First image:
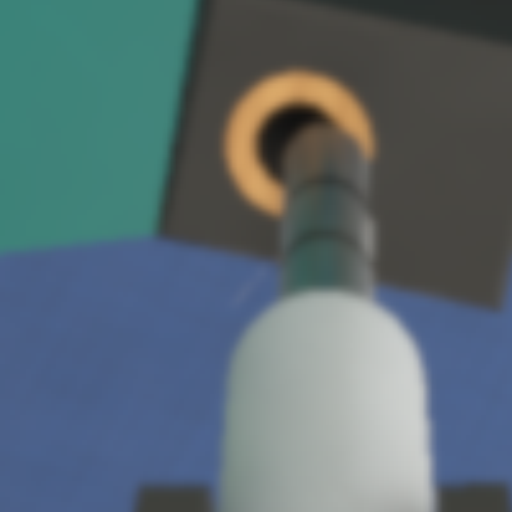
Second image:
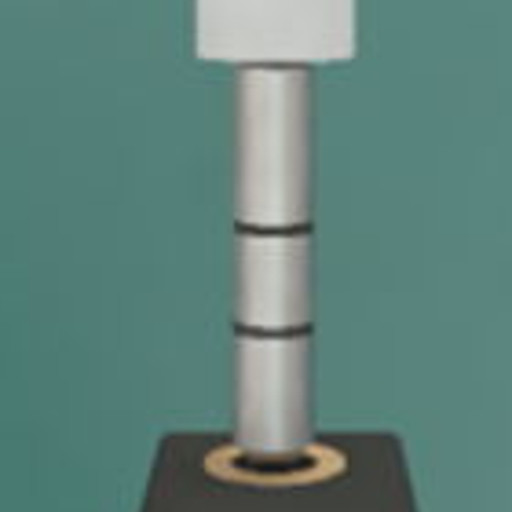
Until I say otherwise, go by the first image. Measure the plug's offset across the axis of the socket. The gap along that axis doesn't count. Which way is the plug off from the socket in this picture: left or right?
right

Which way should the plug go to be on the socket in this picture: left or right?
left
